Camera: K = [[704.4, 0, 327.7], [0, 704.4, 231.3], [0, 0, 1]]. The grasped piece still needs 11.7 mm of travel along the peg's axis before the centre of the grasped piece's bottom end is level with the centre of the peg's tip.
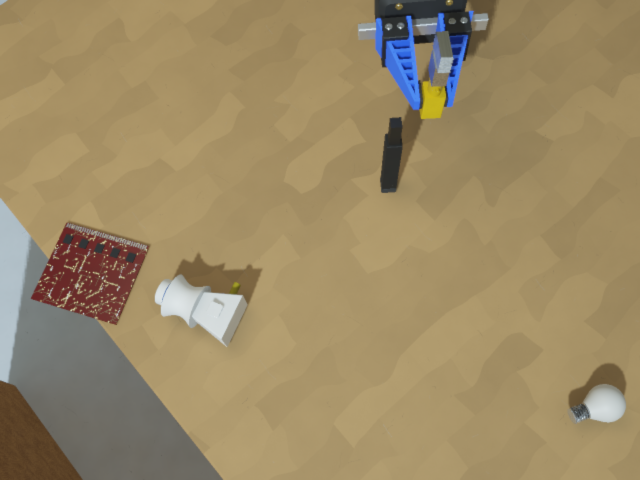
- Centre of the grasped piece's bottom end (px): (429,110)
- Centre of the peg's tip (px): (396,122)
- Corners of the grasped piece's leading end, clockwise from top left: (418,102), (438,101), (441,118), (420,119)
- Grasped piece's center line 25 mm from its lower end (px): (434,87)
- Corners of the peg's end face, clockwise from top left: (389,117), (401,117), (402,127), (390,128)
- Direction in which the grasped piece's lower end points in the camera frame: [-0.01, 0.46, 0.89]
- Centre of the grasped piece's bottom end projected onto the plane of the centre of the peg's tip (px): (427,119)

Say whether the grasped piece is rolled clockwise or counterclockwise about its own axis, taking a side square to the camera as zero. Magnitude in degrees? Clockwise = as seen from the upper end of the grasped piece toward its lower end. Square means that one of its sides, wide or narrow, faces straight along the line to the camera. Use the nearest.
18° counterclockwise

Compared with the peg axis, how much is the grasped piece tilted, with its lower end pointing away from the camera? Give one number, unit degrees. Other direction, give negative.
-6

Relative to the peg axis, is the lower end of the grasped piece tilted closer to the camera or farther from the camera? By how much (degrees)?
6° closer

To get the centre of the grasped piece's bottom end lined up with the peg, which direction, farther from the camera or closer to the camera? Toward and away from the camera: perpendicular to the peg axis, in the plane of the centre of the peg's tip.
Closer

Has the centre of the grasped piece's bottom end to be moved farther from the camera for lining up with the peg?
No
